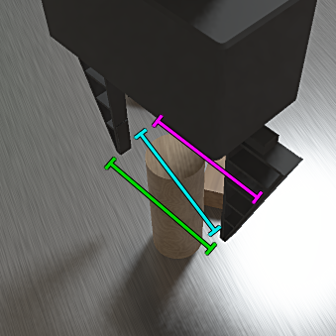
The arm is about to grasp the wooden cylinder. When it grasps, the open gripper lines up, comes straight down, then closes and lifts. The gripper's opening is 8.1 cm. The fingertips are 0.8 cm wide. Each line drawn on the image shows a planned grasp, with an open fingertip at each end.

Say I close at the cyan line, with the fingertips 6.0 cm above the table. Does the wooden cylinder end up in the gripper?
Yes
